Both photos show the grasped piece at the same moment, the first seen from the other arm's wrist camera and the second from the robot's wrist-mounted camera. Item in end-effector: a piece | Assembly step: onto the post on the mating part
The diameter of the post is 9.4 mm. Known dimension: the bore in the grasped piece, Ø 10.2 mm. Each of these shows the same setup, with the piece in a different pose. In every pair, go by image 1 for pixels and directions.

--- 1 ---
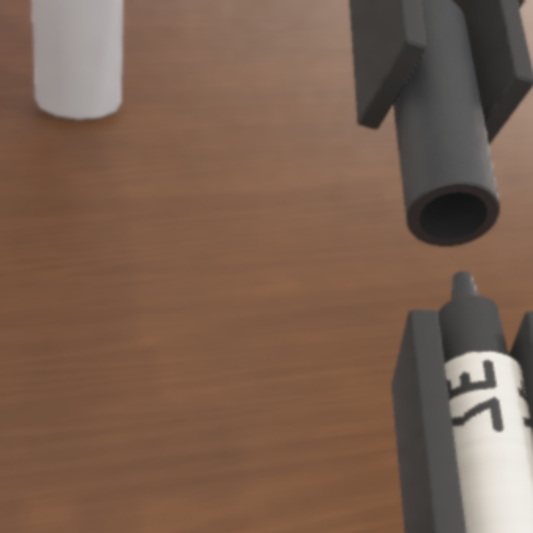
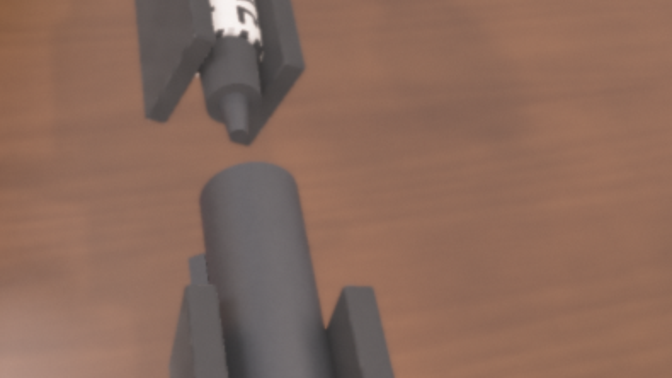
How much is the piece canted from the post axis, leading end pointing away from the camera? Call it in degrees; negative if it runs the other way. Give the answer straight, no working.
0
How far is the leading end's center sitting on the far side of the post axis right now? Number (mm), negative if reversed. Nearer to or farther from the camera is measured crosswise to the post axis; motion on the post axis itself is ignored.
-0.1
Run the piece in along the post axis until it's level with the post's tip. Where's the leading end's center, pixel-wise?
(462, 276)
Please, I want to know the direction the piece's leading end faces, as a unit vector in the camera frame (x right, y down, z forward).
[-0.01, 0.83, -0.56]

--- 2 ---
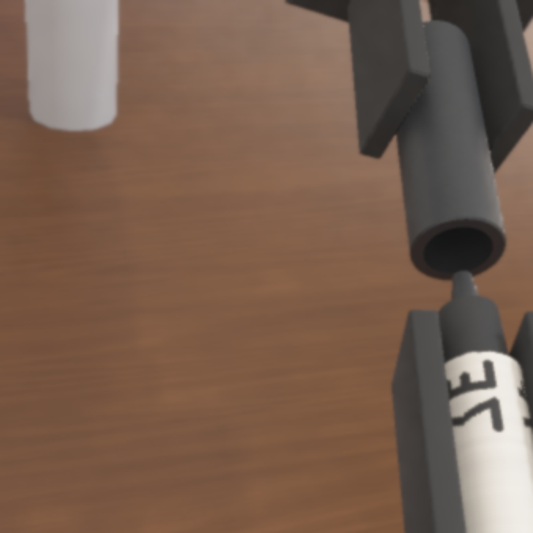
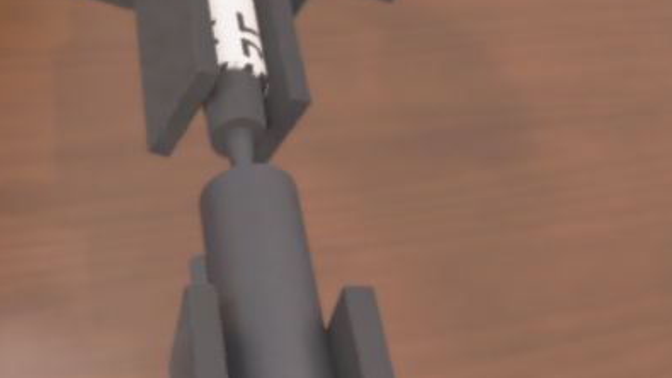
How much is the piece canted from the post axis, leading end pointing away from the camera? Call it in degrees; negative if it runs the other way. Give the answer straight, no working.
0
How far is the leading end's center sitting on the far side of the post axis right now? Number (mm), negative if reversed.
0.0
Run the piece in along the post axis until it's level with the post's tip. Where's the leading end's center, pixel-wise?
(461, 277)
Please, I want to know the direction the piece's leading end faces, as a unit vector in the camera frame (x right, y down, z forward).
[-0.01, 0.83, -0.56]
